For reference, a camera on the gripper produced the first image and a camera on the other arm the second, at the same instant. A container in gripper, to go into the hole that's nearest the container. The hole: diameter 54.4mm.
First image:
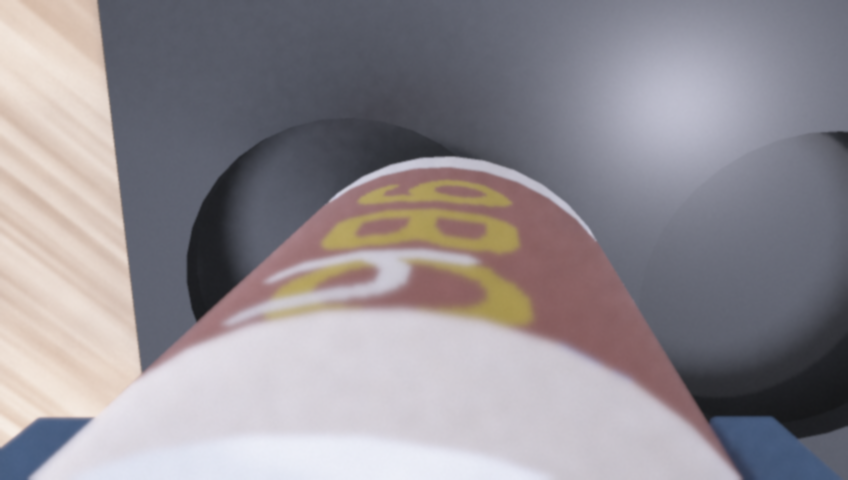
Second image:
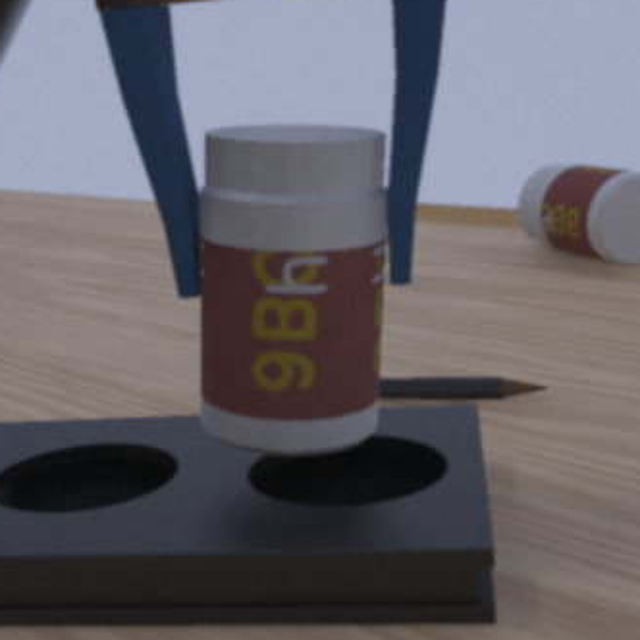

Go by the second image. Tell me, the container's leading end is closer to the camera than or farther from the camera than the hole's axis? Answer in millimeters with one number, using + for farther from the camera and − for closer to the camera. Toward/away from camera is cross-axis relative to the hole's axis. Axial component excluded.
1.3
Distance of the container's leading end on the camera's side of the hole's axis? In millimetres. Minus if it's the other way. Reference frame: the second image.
-1.3
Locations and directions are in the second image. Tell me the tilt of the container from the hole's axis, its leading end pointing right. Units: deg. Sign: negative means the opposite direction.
-5
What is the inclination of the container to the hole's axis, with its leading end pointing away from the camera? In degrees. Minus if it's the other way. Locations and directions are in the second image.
1
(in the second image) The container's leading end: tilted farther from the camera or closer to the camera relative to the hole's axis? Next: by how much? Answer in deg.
1° farther
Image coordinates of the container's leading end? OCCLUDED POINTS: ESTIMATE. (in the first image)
(446, 318)
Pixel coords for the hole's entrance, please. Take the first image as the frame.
(353, 286)
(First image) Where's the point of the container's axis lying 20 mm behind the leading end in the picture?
(436, 390)
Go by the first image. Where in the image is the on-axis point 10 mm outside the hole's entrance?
(345, 310)
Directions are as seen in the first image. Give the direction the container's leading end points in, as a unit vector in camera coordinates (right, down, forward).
[0.10, -0.28, 0.95]
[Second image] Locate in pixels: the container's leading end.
(288, 426)
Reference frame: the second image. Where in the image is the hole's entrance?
(346, 467)
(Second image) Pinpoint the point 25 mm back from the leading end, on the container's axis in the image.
(290, 337)
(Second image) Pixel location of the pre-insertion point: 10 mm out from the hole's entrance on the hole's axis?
(344, 433)
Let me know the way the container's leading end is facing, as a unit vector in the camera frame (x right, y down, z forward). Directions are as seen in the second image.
[0.00, 0.94, 0.34]
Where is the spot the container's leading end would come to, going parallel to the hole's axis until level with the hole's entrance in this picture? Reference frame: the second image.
(292, 469)
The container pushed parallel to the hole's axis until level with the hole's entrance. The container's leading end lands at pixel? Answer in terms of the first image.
(444, 286)
